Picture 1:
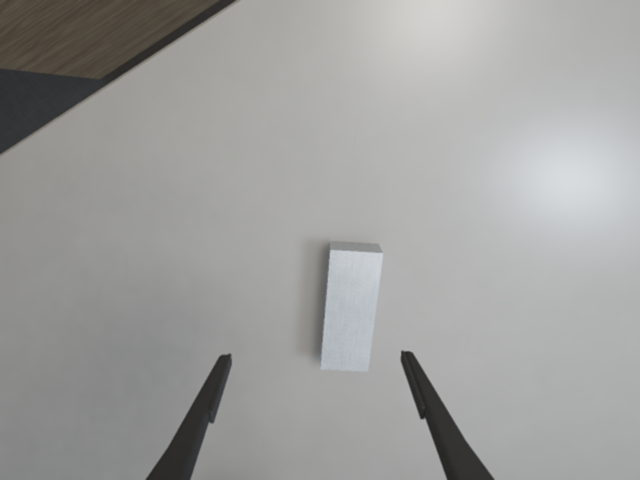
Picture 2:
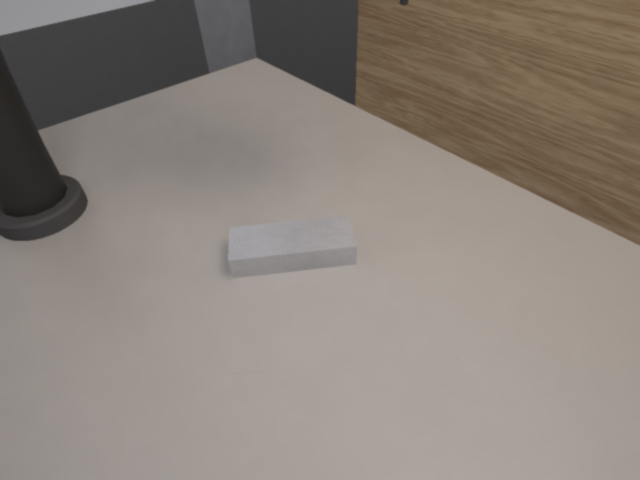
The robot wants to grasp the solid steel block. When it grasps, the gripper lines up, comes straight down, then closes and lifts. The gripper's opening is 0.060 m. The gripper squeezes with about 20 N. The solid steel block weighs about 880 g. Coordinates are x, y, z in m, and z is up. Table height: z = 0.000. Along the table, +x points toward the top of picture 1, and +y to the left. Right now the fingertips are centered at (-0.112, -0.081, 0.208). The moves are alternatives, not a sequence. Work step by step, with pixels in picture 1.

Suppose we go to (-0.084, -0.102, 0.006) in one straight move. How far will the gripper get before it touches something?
Path of the gripper's tip: (316, 356) to (340, 179)
Height above the table: 0.208 m to 0.006 m
Nothing is in the way.
Answer: All the way

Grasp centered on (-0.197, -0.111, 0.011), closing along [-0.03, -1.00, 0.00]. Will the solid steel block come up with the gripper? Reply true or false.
Open fingertips: (314, 306) and (382, 308)
Their height above the table: 0.011 m
Way in: clear.
The fingers overlap it by 0.013 m from their tips.
Width at the pads: 0.042 m
Once gripped, the pads press on it head-on.
Weight: about 880 g
Center of mass: (349, 307), 0.001 m horizontally from the middle of where it's gripped
The pads can hold that.
Answer: true

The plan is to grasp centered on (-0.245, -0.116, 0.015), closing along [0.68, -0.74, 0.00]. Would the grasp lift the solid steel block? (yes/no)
Open fingertips: (329, 376) and (379, 337)
Their height above the table: 0.015 m
Way in: clear.
The fingers overlap it by 0.009 m from their tips.
They meet a corner or a slope.
That's too steep for friction to hold.
Answer: no
